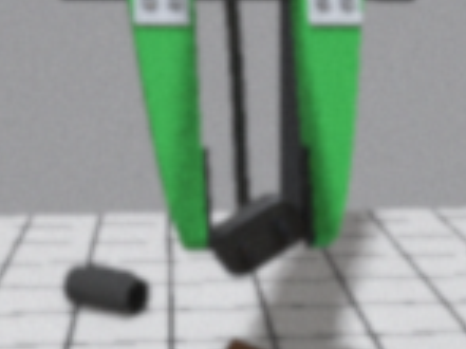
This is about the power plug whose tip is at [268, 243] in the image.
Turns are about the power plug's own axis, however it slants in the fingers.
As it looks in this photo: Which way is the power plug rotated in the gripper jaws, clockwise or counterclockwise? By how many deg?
Counterclockwise, 31 degrees
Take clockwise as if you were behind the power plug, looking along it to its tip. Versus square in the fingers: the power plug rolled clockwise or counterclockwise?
Clockwise
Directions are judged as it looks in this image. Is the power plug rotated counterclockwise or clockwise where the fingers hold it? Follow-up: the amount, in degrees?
Counterclockwise, 31 degrees
